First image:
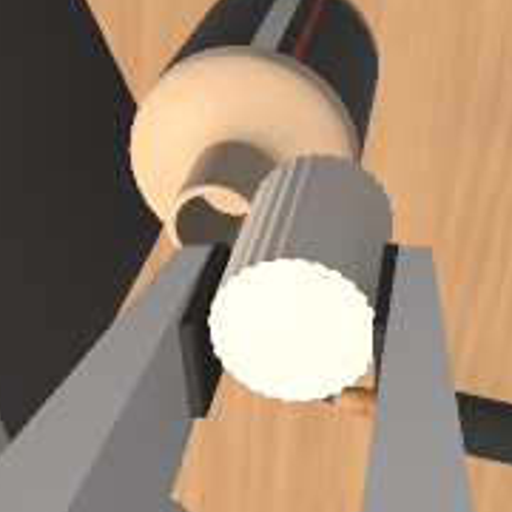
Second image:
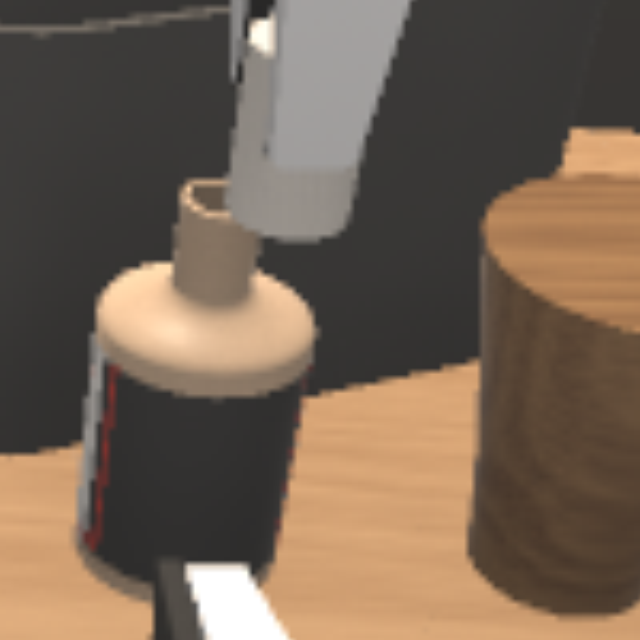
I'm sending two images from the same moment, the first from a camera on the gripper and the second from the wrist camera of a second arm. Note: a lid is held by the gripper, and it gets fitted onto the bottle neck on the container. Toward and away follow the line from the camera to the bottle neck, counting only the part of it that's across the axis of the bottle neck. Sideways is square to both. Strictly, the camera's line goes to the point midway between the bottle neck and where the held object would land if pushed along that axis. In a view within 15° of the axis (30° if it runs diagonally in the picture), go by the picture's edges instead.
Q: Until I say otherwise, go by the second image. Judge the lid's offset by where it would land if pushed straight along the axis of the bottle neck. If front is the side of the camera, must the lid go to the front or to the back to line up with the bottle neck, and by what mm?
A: To the back, 13.3 mm.
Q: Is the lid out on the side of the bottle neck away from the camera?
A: No
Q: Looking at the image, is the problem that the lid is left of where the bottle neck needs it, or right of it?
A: It's right of it.
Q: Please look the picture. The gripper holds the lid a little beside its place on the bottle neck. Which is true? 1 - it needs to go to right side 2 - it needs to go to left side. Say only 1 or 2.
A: 2
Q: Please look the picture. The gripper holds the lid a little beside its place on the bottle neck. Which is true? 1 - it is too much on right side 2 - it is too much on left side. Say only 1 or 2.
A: 1
